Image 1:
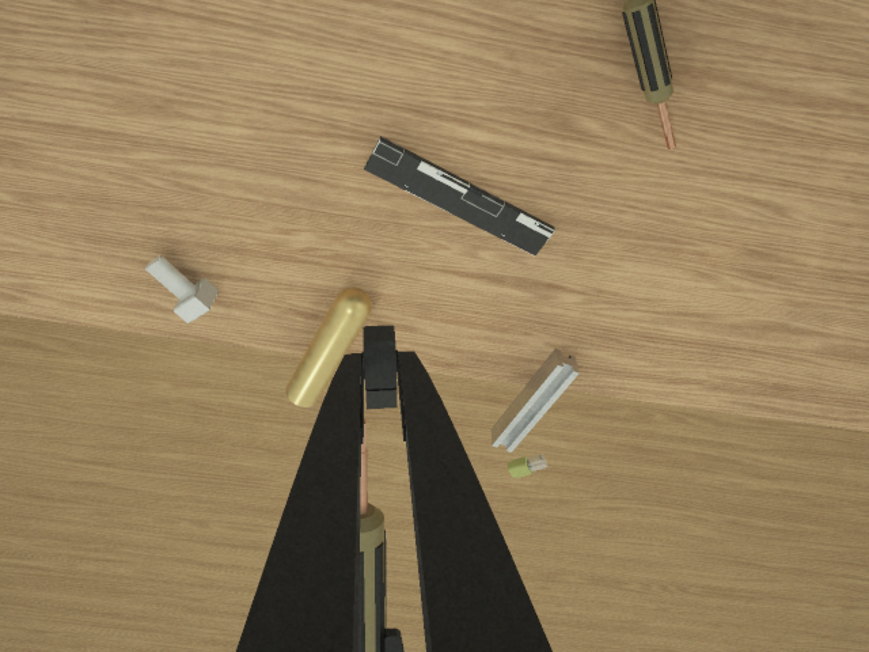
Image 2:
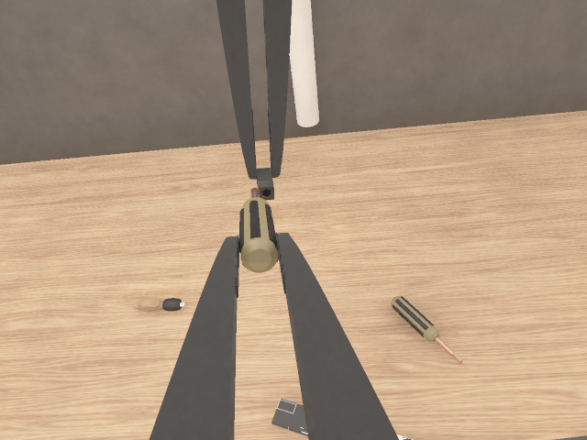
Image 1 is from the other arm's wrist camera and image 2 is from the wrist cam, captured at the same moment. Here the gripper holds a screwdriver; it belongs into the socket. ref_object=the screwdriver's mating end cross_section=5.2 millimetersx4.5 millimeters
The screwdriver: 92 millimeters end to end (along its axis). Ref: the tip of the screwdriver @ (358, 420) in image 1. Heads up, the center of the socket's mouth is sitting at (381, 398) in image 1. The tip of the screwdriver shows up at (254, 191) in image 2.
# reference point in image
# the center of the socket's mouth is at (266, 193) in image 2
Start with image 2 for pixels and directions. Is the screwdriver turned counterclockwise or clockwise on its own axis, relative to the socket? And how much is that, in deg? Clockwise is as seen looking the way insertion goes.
Can't tell exactly from this view: probably between 12° clockwise and 18° counterclockwise. I'd look again from closer, or from another side.

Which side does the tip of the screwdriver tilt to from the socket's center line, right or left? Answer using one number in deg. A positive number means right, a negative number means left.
1

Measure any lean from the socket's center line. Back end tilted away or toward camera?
toward

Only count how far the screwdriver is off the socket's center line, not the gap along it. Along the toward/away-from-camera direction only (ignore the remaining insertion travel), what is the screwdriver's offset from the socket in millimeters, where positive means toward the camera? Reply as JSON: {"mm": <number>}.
{"mm": 5.7}

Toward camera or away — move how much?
5.7 mm away from the camera.
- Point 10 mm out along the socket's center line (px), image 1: (382, 423)
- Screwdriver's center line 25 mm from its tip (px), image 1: (359, 491)
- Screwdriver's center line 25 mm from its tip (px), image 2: (255, 204)
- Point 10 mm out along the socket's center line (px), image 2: (268, 202)
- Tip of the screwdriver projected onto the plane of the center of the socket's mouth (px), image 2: (254, 187)
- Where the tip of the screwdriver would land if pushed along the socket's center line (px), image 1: (357, 410)

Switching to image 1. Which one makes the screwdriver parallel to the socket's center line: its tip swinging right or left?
Left

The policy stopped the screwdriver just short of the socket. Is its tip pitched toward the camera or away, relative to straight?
Its tip is pitched away from the camera.
